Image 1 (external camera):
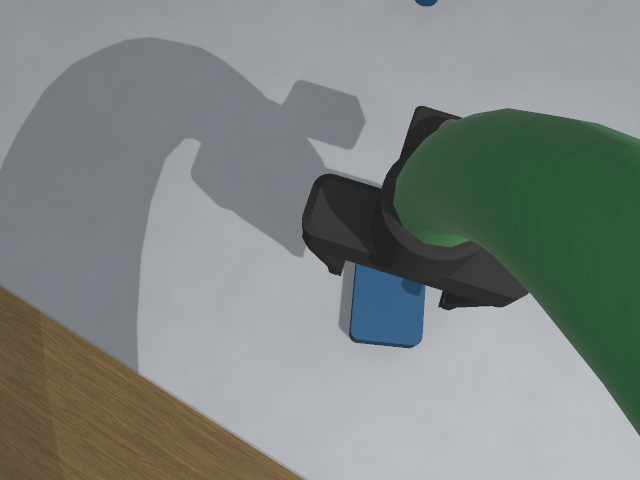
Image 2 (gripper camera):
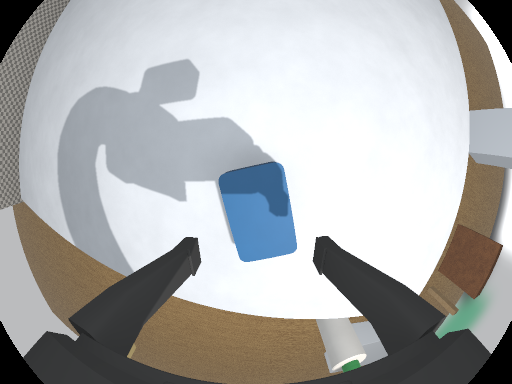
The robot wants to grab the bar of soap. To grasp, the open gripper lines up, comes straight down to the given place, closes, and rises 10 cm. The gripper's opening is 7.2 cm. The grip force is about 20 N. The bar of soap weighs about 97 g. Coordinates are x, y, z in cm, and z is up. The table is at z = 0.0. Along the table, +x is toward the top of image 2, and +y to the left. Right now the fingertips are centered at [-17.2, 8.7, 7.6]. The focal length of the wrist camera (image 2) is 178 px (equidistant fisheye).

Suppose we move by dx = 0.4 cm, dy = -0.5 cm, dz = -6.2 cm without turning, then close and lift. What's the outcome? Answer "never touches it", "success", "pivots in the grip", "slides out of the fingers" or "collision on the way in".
success

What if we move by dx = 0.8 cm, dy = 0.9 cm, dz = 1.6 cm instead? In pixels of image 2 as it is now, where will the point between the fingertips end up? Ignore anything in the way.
[239, 255]

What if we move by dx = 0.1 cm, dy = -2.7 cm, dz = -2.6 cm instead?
[292, 232]

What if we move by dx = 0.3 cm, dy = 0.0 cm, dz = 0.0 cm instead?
[256, 248]

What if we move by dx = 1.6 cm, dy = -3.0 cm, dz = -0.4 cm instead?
[305, 224]

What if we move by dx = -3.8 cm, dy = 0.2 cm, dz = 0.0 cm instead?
[253, 295]

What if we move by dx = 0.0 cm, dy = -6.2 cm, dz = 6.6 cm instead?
[411, 314]

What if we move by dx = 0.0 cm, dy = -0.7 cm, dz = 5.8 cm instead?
[276, 331]

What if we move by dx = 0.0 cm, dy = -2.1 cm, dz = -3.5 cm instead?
[283, 228]
